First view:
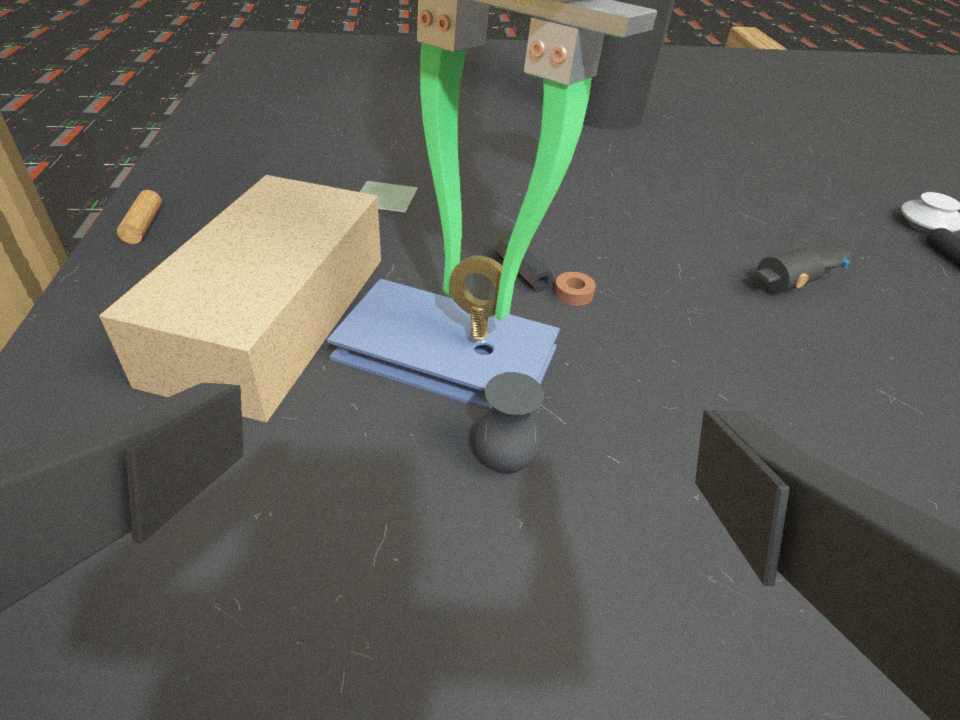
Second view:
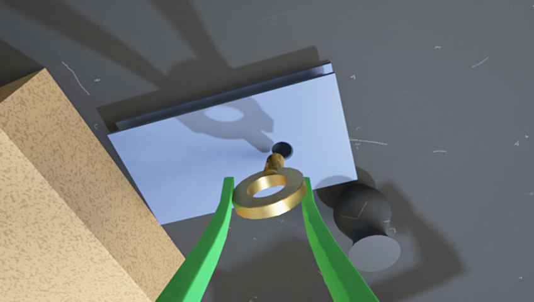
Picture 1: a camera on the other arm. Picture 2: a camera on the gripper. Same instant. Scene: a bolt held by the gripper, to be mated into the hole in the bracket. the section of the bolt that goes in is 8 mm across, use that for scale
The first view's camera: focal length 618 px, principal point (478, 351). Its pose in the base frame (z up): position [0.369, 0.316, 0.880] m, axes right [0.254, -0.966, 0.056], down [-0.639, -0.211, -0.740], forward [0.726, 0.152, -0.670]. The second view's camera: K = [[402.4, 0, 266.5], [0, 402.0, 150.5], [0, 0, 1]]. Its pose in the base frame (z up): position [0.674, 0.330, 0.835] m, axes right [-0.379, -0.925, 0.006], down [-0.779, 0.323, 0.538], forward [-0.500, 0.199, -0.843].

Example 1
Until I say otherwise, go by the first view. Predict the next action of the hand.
Tilt the bolt's back end 2 degrees to the right and 10 degrees nearer to the camera, pivoting on its tip. Shift the bolt 2.8 mm to the right and 0.9 mm nearer to the camera. Then push it straight in.
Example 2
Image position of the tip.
(478, 335)
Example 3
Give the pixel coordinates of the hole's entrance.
(483, 347)
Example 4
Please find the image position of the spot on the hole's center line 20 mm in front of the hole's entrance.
(486, 314)
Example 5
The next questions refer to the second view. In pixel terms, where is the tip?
(275, 161)
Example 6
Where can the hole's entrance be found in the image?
(281, 151)
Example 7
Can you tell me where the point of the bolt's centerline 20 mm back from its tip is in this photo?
(270, 184)
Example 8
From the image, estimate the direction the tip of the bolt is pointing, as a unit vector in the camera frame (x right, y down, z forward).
[0.12, -0.42, 0.90]
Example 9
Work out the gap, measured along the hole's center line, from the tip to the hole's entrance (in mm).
6.7 mm
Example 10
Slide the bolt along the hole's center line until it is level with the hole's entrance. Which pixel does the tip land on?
(275, 152)
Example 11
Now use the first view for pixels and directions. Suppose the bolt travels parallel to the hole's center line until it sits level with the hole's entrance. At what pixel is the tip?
(477, 346)
